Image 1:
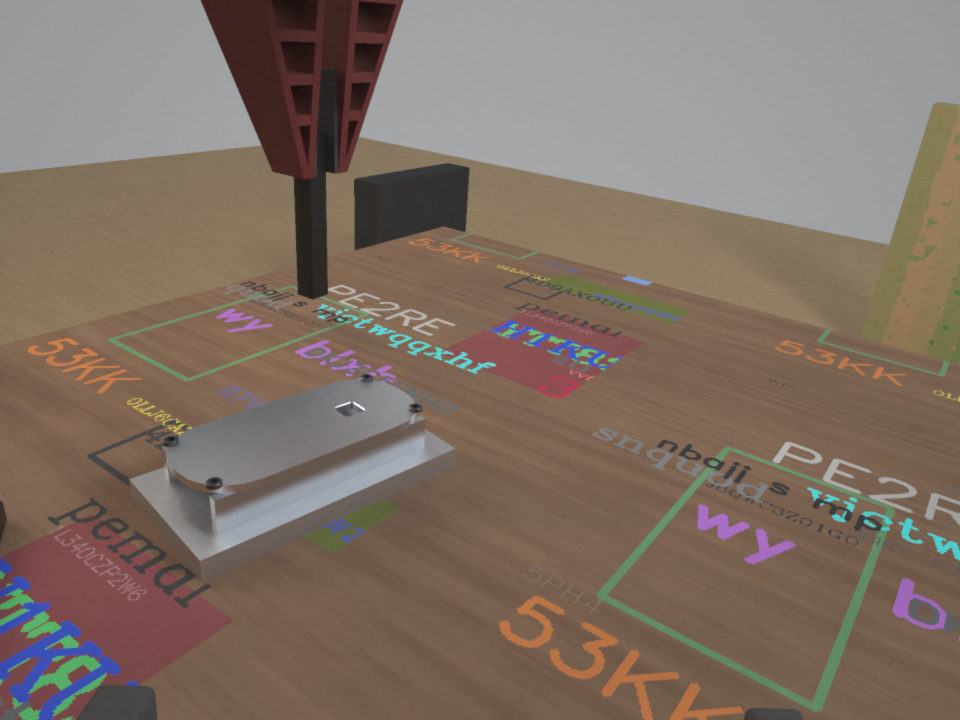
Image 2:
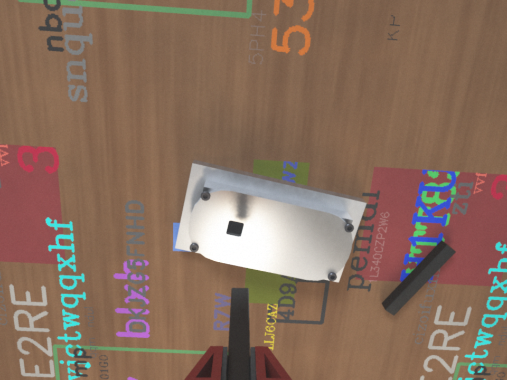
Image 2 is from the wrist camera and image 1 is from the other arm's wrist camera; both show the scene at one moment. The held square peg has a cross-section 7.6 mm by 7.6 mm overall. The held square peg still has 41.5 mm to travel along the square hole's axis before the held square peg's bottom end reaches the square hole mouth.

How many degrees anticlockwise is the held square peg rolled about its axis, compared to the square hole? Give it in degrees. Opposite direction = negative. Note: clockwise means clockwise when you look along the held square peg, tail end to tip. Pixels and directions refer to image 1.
12

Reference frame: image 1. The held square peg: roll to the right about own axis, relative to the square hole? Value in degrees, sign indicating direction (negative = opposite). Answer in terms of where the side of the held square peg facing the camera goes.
12

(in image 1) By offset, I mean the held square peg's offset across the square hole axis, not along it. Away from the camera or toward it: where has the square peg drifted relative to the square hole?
Away from it

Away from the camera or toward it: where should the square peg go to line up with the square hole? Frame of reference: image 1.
Toward it

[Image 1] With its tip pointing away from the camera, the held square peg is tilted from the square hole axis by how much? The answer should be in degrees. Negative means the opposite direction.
0
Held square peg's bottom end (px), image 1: [312, 294]
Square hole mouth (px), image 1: [349, 409]
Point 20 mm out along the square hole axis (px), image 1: [349, 359]
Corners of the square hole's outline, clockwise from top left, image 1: [333, 407], [352, 401], [365, 410], [346, 416]
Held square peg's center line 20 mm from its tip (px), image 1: [311, 237]
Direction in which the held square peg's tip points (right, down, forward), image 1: [-0.07, 0.90, 0.42]
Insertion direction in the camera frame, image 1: [-0.07, 0.90, 0.42]
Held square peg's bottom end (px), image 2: [240, 295]
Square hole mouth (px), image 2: [235, 228]
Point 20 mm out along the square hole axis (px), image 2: [234, 245]
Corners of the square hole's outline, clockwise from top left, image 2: [229, 220], [244, 223], [240, 237], [225, 234]
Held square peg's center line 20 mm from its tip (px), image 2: [239, 323]
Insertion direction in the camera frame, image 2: [-0.01, -0.31, 0.95]
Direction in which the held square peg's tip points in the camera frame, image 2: [-0.01, -0.31, 0.95]
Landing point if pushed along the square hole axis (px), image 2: [240, 252]
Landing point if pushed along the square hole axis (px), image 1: [315, 400]
